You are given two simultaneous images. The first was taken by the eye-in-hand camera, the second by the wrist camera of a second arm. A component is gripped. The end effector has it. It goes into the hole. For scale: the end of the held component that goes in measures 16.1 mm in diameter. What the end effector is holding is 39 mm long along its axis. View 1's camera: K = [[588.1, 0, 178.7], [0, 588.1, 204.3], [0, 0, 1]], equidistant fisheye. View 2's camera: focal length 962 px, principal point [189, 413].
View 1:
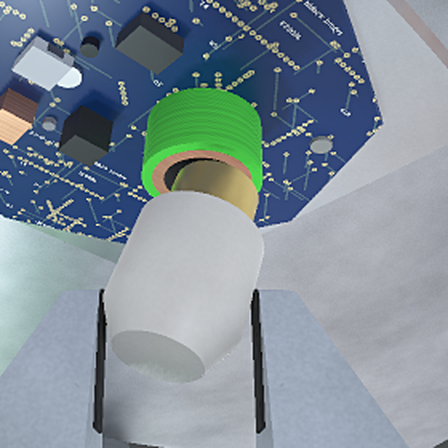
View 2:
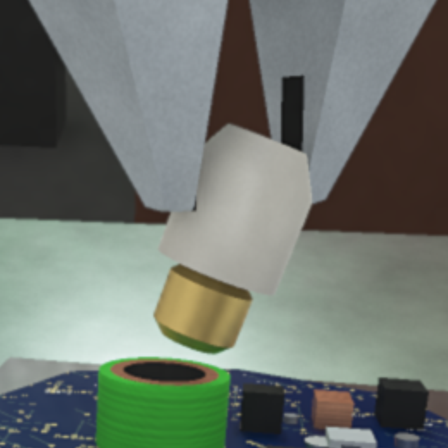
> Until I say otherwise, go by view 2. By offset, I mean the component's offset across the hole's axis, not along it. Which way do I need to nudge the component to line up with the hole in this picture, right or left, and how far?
Left, 4.3 mm

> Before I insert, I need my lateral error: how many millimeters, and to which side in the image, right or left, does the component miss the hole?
4.3 mm, right

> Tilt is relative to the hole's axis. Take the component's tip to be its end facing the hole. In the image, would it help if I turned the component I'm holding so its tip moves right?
Yes

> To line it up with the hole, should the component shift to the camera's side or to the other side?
the other side
